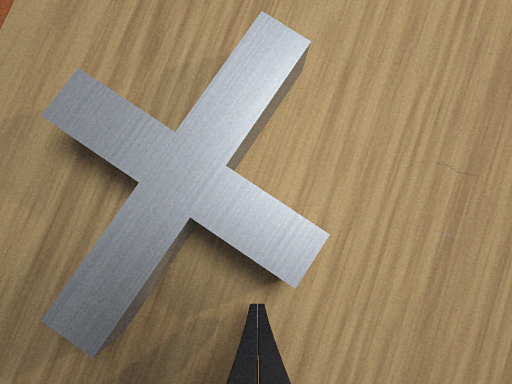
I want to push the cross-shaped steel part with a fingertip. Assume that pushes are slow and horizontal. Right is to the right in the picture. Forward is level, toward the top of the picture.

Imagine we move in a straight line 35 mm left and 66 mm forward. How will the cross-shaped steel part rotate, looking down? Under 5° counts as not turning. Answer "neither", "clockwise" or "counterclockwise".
neither

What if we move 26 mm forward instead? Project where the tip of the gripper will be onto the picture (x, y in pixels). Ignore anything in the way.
(257, 240)

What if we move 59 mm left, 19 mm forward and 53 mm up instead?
(0, 283)
